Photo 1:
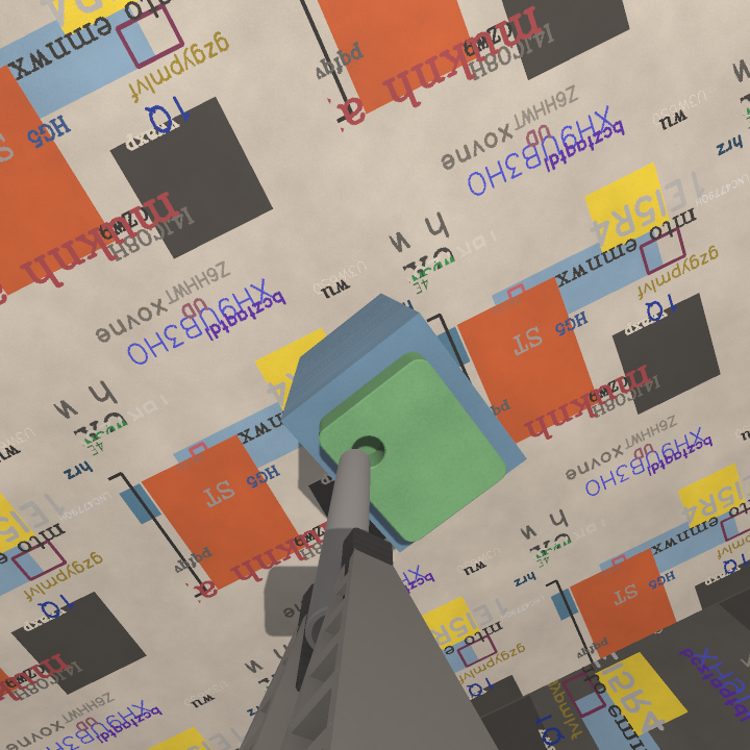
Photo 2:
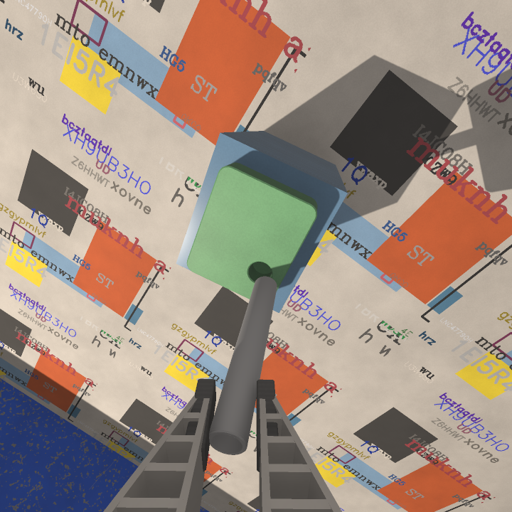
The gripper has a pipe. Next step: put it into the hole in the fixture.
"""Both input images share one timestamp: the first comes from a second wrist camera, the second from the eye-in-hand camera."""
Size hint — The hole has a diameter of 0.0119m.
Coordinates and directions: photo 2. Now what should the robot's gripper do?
Swing the pipe's back end 3.2° to the left and 5.4° toward the viewer, pivoting on its leading end. Shift the pipe 4.8 mm to the left and 2.4 mm toward the viewer. Then guide it straight in.
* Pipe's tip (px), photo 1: (354, 463)
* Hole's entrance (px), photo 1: (368, 452)
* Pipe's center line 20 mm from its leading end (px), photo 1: (351, 491)
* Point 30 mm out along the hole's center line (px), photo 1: (377, 495)
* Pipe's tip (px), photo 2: (265, 285)
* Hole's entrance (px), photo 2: (259, 273)
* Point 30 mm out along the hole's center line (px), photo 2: (246, 305)
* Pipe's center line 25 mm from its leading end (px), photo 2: (257, 321)
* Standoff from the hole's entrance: 5.4 mm
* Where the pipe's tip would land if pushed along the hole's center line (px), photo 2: (267, 280)
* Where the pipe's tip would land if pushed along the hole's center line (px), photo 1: (353, 457)
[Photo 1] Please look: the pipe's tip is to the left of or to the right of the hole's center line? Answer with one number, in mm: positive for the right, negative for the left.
-5.3
